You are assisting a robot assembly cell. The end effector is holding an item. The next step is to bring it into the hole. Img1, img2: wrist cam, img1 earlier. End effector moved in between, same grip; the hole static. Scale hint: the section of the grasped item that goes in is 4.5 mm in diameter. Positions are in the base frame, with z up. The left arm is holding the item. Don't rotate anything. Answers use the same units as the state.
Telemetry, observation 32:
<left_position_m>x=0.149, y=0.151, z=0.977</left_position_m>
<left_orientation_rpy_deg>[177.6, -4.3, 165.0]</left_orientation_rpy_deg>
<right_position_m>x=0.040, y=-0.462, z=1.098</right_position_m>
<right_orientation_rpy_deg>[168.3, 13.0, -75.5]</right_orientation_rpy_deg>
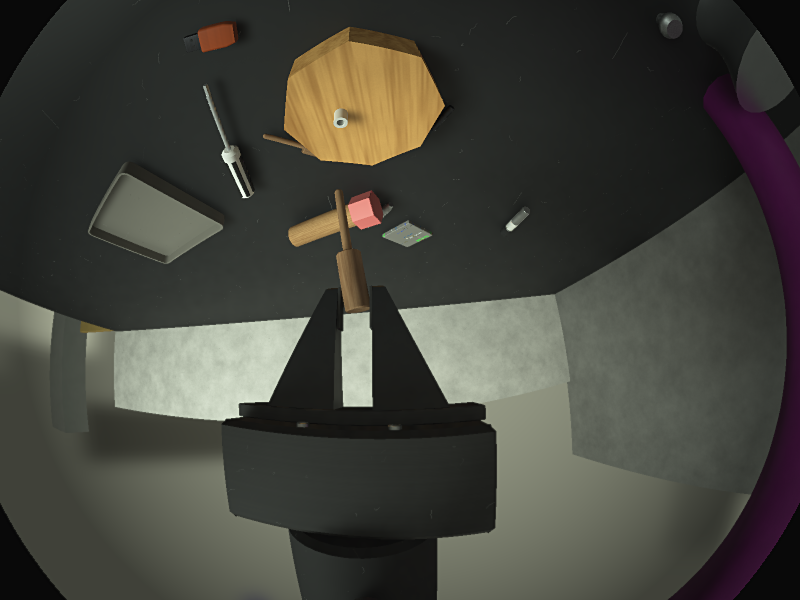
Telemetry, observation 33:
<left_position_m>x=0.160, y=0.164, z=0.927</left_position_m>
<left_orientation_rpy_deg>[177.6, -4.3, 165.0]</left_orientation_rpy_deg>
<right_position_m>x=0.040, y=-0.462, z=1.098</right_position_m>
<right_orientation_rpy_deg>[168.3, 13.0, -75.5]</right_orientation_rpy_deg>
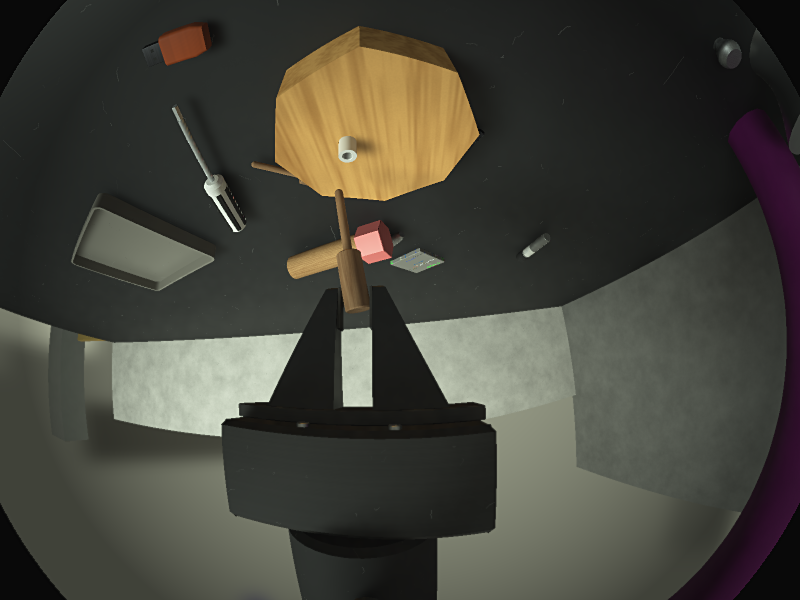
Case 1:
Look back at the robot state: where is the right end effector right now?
x=0.040, y=-0.462, z=1.098
